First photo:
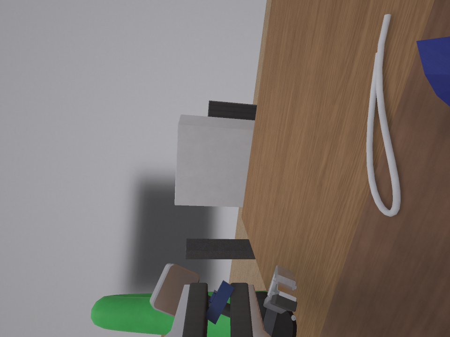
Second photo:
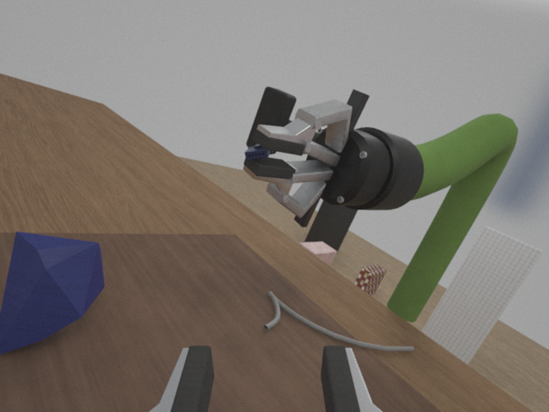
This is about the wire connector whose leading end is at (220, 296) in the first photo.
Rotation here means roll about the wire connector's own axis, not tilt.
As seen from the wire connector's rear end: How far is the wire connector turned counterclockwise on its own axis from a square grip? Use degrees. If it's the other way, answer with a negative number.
-30
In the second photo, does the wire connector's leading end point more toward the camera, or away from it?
Toward
